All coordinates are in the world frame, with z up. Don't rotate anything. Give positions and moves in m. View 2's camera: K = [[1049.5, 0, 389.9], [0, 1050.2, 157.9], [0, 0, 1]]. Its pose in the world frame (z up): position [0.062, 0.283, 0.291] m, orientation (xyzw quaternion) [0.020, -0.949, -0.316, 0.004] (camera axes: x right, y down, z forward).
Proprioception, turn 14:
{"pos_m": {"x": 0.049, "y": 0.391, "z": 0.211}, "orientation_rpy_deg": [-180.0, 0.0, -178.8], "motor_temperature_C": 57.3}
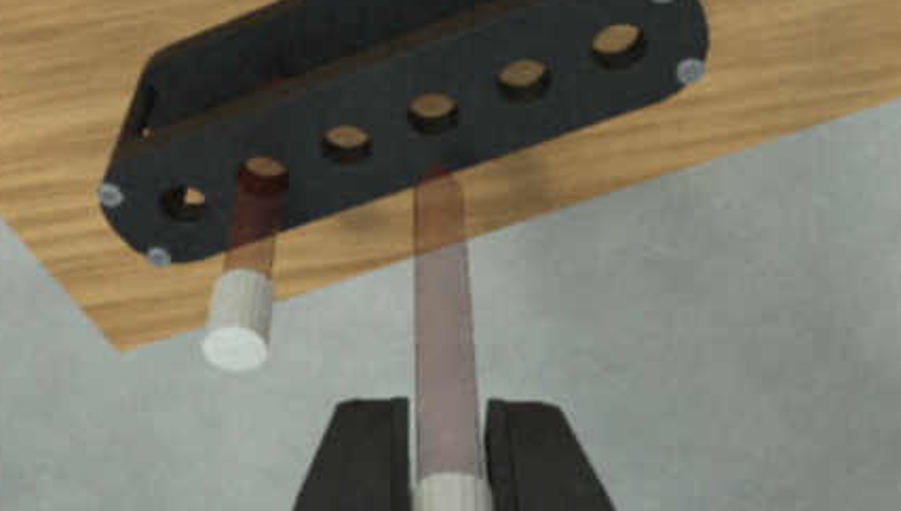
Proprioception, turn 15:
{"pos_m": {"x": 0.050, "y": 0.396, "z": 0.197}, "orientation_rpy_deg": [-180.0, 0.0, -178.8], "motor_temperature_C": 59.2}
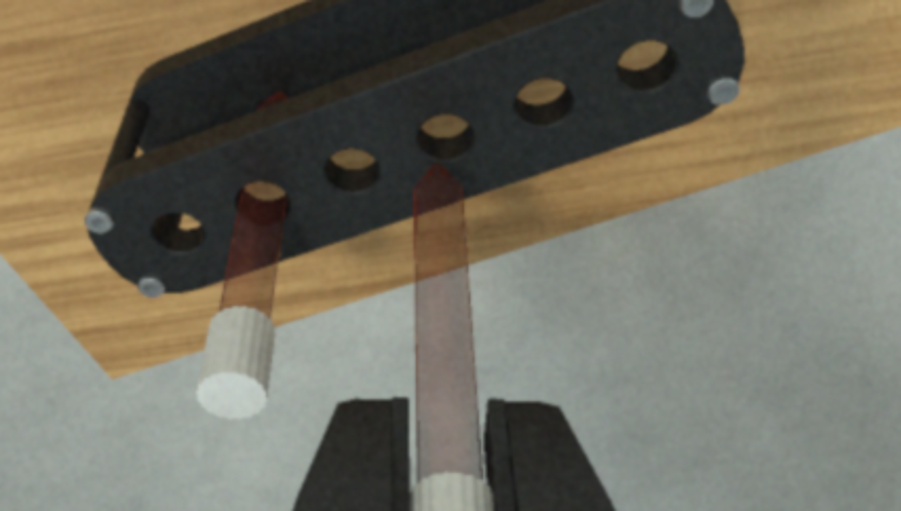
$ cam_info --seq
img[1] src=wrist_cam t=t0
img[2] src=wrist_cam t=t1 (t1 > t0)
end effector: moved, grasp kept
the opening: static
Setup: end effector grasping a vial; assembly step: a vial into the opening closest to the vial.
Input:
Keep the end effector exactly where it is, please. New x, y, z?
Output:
{"x": 0.050, "y": 0.396, "z": 0.197}
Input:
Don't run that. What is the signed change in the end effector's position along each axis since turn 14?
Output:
{"x": 0.001, "y": 0.005, "z": -0.014}
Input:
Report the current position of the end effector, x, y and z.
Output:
{"x": 0.050, "y": 0.396, "z": 0.197}
